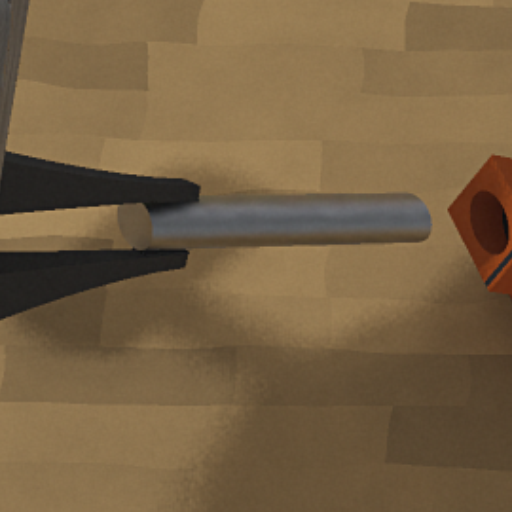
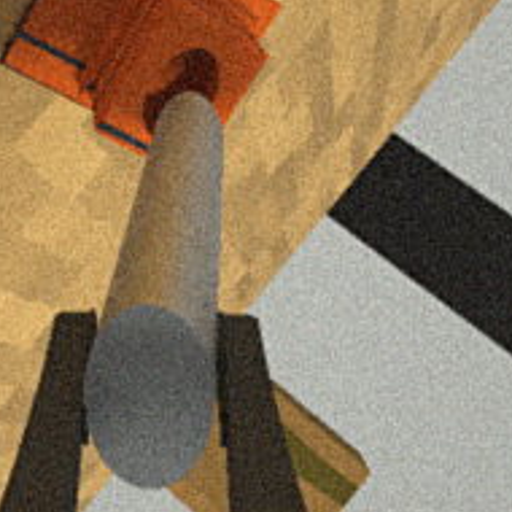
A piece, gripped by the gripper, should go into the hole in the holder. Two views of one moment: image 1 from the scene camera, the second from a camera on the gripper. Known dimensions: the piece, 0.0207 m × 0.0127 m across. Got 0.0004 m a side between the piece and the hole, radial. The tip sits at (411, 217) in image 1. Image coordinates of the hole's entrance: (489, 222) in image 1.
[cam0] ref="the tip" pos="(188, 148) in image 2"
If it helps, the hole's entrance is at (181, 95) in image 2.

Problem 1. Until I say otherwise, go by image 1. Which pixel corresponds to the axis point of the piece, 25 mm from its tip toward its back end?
(331, 219)
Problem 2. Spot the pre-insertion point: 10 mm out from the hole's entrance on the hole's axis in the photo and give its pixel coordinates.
(462, 218)
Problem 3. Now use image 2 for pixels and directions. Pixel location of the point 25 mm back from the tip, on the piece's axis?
(180, 197)
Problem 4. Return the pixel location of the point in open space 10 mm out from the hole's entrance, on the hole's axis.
(187, 112)
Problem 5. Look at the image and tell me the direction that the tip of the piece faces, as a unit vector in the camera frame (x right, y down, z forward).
[0.07, -0.34, 0.94]
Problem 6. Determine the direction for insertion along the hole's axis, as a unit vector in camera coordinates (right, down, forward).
[-0.10, -0.43, 0.90]
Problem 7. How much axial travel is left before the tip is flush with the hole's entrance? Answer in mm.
27.8 mm
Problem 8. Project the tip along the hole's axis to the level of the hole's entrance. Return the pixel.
(170, 95)
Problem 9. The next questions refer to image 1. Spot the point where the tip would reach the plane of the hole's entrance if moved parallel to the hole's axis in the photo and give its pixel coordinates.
(487, 229)
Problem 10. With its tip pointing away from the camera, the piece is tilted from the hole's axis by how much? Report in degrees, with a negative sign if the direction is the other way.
-7
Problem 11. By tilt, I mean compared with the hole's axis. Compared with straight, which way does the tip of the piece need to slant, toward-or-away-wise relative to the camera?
Away from the camera
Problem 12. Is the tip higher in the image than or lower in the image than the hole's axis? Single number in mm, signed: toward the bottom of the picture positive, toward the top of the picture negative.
2.1
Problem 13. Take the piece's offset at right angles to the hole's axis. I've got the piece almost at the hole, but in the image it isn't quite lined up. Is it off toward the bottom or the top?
bottom
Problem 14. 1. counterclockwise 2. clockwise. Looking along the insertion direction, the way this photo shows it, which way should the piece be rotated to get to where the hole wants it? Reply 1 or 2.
2
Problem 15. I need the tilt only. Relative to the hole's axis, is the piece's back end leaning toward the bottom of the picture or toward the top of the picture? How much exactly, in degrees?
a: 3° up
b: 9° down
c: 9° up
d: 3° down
b
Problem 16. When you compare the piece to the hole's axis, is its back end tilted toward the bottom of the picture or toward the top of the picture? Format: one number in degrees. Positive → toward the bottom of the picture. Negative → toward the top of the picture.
9
